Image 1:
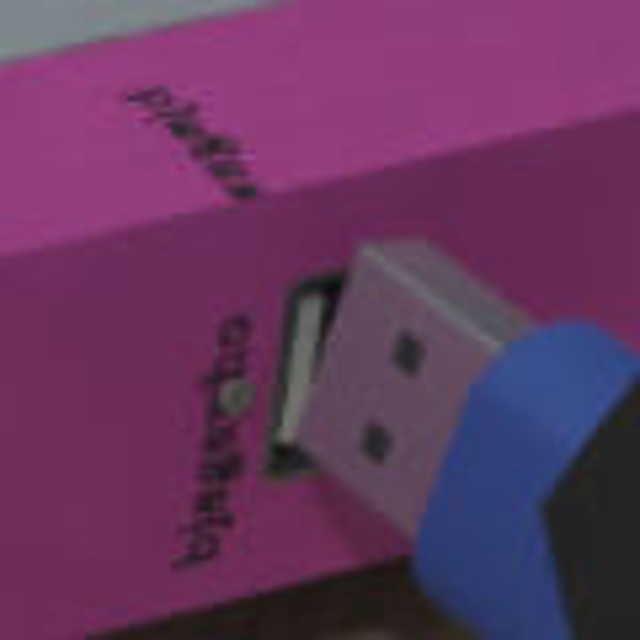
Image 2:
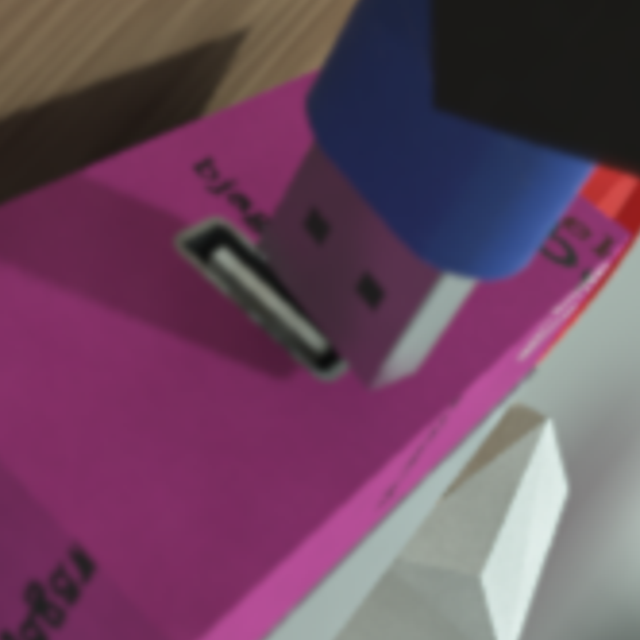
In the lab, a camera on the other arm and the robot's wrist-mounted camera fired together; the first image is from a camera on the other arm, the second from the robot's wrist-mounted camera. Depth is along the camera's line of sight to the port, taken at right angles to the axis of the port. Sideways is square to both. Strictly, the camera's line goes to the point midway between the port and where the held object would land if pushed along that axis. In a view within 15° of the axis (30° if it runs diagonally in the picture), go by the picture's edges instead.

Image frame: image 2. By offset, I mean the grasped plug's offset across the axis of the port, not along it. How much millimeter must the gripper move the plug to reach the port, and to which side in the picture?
3.8 mm to the left
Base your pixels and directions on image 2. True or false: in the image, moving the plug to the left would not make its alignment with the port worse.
True
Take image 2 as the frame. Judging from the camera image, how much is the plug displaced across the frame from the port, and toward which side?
3.8 mm toward the right
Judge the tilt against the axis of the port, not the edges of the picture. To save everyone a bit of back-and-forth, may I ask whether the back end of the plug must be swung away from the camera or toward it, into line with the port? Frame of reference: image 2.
Away
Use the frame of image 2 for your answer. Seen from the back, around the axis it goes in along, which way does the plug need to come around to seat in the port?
Counterclockwise
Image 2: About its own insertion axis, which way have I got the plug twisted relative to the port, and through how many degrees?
Clockwise, through 13 degrees.
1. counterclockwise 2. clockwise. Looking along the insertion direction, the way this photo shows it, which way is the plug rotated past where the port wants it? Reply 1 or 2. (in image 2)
2
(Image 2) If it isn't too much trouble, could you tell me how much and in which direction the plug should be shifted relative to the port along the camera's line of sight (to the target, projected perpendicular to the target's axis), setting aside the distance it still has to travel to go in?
0.8 mm away from the camera
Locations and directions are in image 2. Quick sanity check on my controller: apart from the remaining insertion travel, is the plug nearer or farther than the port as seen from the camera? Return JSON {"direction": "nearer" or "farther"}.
{"direction": "nearer"}
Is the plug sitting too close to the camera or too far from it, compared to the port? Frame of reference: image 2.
Too close
